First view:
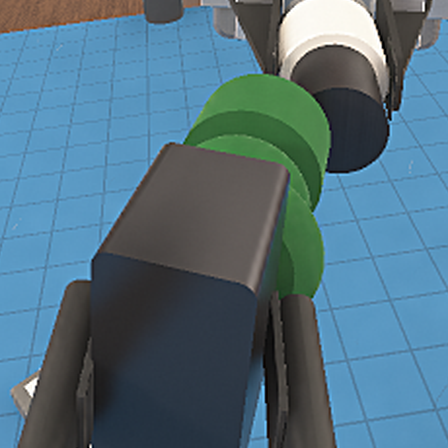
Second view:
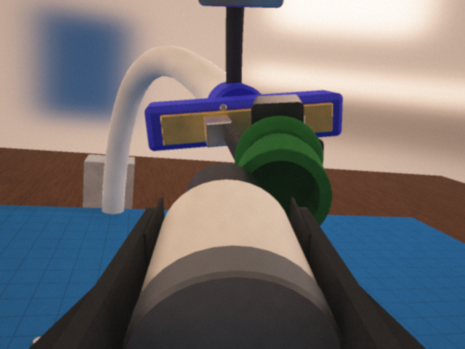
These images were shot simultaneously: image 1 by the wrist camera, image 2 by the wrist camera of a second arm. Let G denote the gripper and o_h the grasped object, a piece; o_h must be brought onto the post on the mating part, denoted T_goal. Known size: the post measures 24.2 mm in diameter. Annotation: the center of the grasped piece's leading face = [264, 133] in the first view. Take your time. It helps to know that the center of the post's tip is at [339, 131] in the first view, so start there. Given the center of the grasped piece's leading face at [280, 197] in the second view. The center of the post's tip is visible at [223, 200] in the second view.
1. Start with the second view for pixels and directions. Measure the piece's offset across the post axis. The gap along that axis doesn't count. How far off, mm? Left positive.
-17.5 mm
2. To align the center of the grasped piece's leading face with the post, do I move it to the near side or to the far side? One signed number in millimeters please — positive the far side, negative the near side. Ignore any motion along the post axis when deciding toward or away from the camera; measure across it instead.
-5.0
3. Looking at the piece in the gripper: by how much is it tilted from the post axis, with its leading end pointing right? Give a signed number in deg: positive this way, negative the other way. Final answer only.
-8
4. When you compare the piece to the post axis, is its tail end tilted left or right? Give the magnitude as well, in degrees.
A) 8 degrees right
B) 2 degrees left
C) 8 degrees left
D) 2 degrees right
A
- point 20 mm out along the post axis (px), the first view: [345, 177]
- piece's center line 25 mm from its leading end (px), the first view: [243, 190]
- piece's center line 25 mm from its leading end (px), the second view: [279, 173]
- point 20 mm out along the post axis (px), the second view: [222, 180]
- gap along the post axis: 2.4 mm
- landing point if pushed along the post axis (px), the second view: [282, 200]
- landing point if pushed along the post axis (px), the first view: [264, 128]
